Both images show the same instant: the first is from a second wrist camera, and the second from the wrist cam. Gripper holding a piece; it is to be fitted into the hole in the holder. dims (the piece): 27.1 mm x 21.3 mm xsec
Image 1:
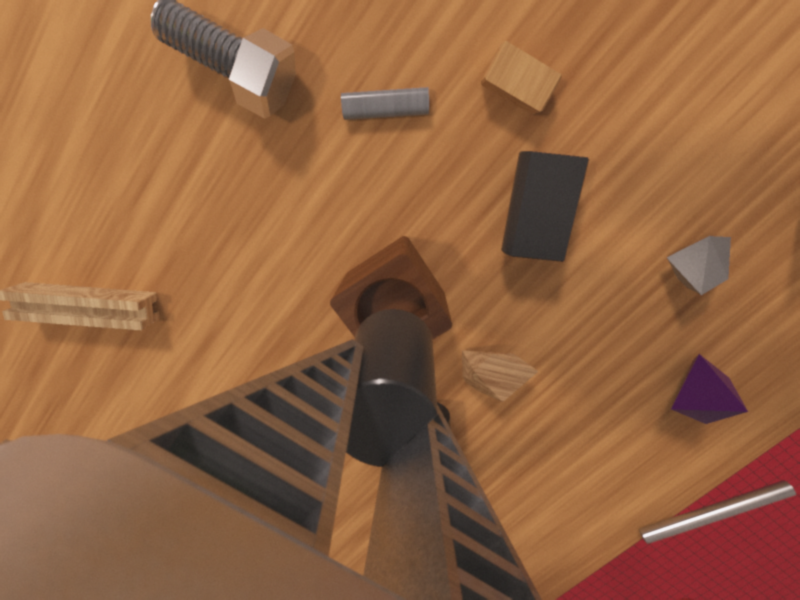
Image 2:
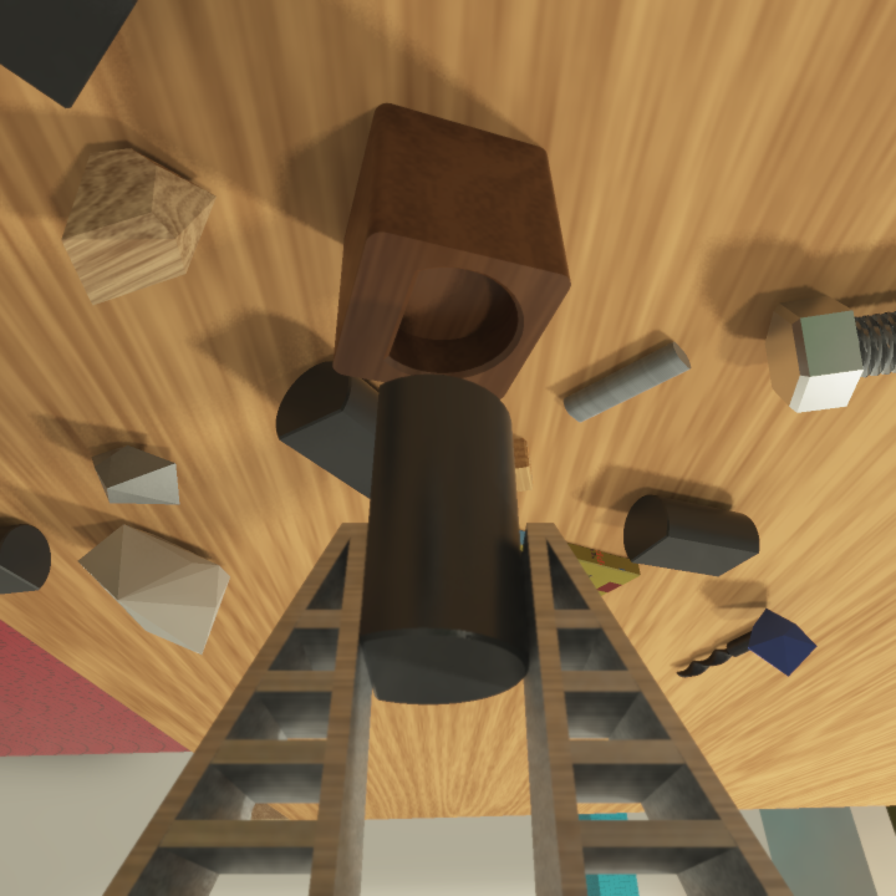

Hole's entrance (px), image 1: (391, 314)
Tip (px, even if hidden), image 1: (394, 344)
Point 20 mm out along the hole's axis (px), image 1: (388, 335)
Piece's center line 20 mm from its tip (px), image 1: (390, 377)
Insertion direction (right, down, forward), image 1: [0.02, -0.33, 0.94]
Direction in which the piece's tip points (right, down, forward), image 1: [0.04, -0.38, 0.92]
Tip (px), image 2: (430, 427)
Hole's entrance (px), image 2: (444, 328)
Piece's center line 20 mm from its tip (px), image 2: (428, 530)
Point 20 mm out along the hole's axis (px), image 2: (447, 414)
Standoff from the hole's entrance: 23 mm
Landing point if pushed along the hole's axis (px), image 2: (429, 327)
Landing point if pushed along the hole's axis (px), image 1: (396, 319)

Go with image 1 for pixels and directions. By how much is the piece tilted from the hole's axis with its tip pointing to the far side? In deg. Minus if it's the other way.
-3

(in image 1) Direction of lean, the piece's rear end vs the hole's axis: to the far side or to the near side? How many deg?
3° to the far side

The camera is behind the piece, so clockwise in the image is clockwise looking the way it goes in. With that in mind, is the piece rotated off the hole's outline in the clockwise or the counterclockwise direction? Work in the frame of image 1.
It's rotated off in the counterclockwise direction.

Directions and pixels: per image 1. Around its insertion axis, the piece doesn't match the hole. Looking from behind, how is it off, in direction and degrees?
Counter-clockwise by 18°

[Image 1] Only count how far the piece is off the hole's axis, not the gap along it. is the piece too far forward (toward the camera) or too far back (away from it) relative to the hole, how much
too far back, 2 mm

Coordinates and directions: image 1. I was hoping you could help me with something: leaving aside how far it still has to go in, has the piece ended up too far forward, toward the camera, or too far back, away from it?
back

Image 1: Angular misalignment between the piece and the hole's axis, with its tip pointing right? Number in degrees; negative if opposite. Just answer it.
0
